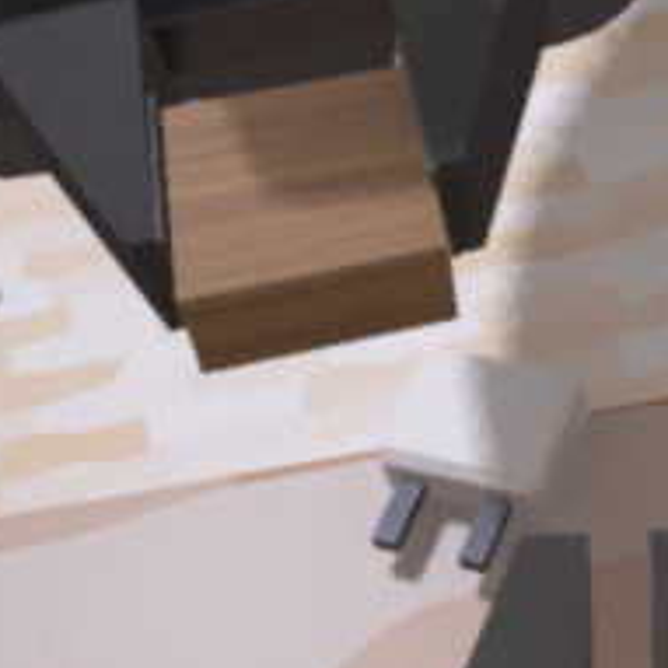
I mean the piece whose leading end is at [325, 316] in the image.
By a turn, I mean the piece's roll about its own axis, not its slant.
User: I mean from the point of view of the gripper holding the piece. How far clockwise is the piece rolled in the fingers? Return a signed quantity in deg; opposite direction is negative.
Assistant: -5
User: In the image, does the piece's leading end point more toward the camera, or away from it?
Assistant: Toward
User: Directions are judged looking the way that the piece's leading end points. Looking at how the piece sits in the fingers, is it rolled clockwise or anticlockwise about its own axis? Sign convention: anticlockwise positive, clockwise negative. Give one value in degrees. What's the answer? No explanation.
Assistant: +5
